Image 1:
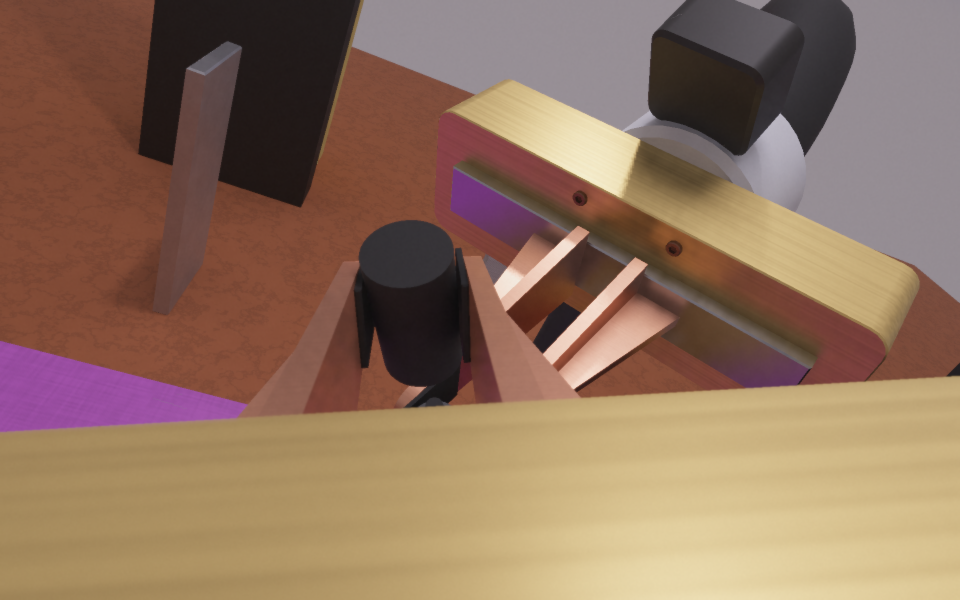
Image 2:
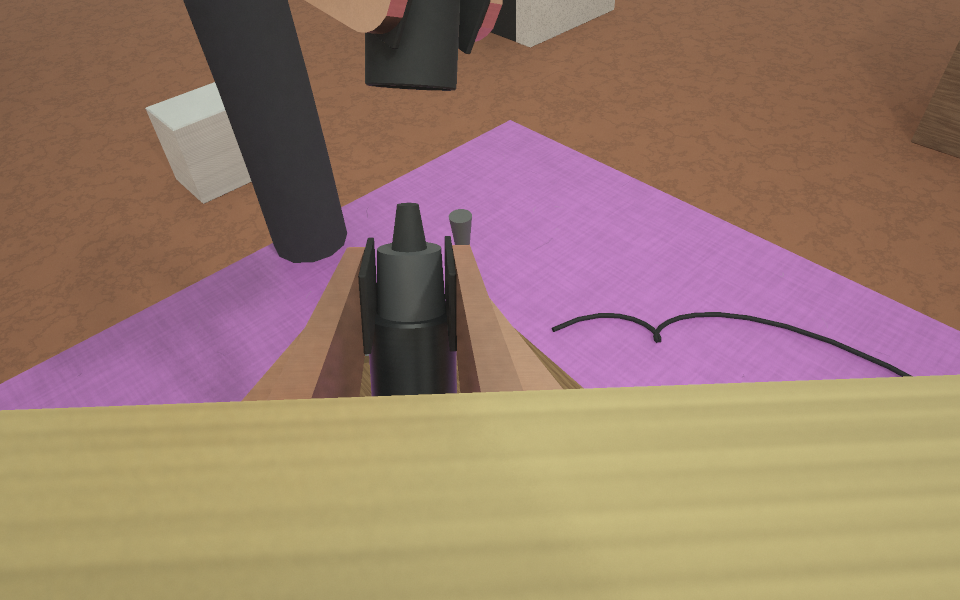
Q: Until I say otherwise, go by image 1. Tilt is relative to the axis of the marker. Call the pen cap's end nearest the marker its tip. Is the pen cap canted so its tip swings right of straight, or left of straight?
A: Right

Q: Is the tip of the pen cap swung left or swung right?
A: It's swung right.

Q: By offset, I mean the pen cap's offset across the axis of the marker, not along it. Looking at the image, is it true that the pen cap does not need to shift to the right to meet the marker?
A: No

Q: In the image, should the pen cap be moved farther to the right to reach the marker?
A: Yes
